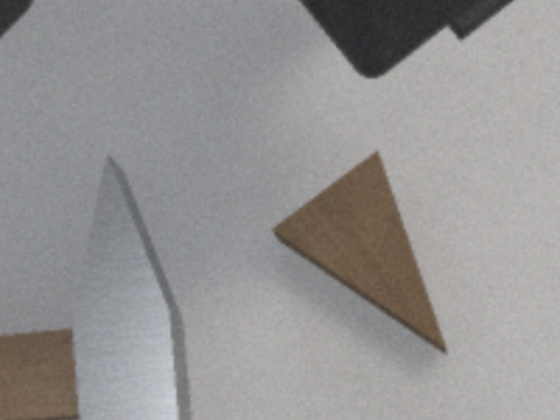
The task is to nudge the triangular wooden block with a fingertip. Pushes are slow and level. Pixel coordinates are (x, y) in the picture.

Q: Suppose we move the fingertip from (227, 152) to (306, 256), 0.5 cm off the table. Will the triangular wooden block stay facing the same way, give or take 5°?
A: No
